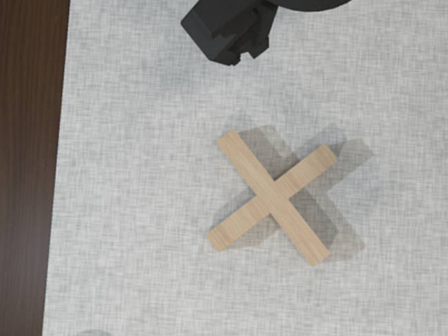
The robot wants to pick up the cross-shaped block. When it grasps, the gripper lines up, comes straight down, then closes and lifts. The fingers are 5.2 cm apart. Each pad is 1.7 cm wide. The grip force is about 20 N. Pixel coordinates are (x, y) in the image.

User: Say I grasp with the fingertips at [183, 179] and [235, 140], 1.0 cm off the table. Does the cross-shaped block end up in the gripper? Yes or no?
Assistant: No
